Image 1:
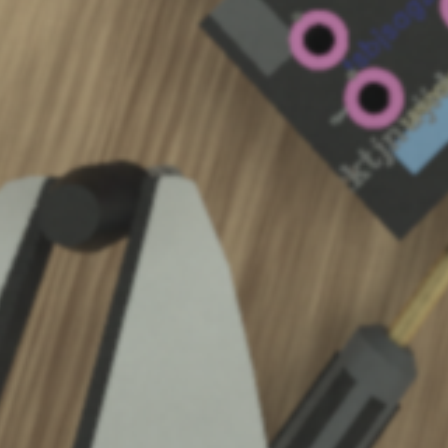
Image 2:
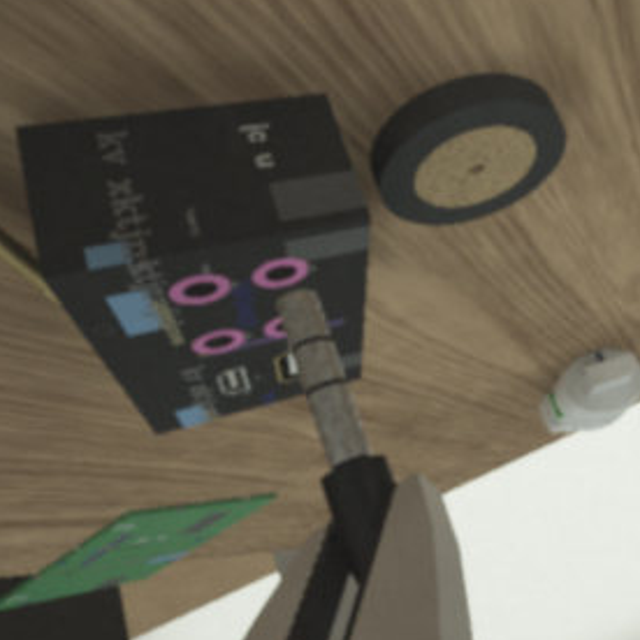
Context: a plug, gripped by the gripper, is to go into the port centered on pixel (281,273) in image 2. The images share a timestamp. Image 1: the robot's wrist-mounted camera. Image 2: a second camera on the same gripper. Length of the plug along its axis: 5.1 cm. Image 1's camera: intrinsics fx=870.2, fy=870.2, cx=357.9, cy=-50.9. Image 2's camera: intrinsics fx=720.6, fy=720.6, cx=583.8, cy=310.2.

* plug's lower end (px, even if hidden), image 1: [166, 183]
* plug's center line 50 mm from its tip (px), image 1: [72, 214]
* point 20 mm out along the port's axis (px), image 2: [306, 356]
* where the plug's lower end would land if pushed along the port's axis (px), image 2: [258, 177]
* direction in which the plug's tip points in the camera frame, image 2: [-0.40, -0.87, 0.27]
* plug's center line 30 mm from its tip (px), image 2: [353, 468]
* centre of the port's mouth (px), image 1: [319, 39]

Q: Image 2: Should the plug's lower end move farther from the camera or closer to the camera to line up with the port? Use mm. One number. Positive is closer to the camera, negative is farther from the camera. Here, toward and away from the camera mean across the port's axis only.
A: -34.4
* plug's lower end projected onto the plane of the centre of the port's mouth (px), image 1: [193, 169]
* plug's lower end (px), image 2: [294, 294]

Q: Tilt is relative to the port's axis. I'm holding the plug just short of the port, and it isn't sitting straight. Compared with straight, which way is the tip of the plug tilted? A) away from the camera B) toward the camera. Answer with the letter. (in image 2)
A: B

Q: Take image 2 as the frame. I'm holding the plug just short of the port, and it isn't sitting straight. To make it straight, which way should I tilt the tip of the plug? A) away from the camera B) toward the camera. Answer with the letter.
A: A

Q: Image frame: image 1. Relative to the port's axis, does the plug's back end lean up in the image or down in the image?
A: up
